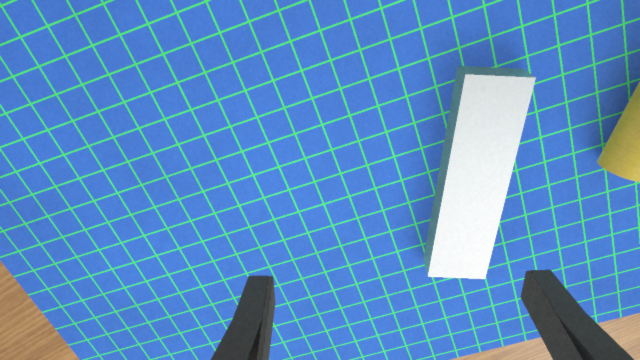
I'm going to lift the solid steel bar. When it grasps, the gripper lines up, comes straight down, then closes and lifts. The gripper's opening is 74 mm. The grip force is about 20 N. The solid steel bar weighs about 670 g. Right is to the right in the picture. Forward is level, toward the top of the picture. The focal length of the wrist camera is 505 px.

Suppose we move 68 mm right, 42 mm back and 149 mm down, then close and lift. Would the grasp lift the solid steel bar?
Yes.

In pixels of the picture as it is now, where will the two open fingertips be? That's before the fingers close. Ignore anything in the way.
(411, 181) and (535, 179)

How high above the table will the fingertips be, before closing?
9 mm
